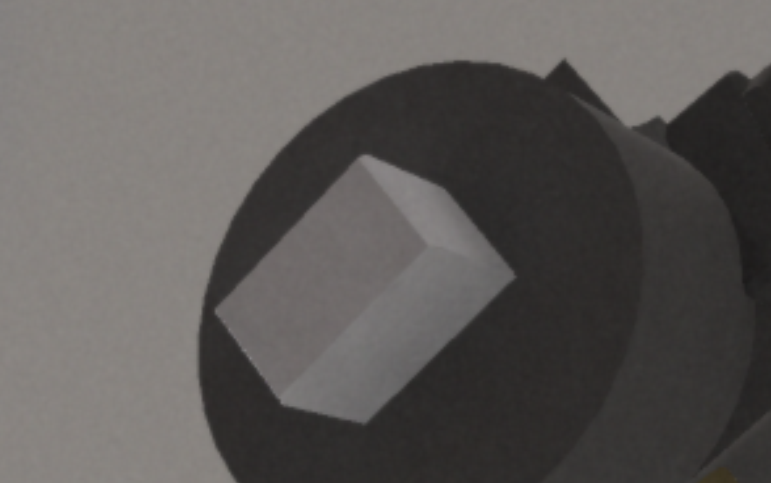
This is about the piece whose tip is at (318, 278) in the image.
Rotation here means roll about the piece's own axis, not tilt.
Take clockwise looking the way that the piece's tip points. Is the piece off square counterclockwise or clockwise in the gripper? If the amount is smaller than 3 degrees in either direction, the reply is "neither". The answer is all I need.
clockwise

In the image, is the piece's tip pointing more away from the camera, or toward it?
toward

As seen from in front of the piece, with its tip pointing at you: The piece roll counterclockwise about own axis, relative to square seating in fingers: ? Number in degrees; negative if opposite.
7.2

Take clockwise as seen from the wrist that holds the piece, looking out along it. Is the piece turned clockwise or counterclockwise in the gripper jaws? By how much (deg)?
7.2 degrees clockwise
